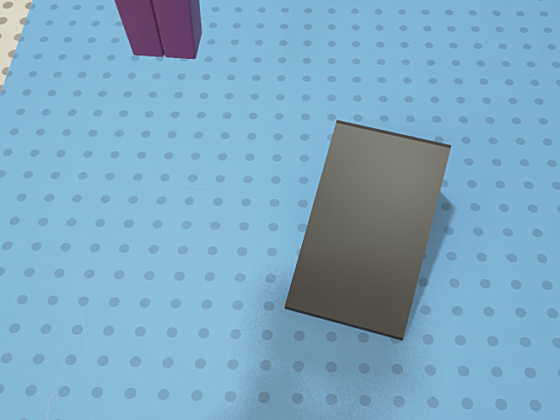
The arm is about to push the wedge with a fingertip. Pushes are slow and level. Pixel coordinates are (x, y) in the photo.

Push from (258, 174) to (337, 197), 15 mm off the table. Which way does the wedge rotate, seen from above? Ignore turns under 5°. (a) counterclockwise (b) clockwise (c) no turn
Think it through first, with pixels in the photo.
In the photo, it goes mostly right.
The center of mass is at (373, 211). Projected to the push's height, it's at (374, 207).
The push's line passes through the center of mass.
Pushing right, through the center of mass, slides it with almost no turn.
Answer: c
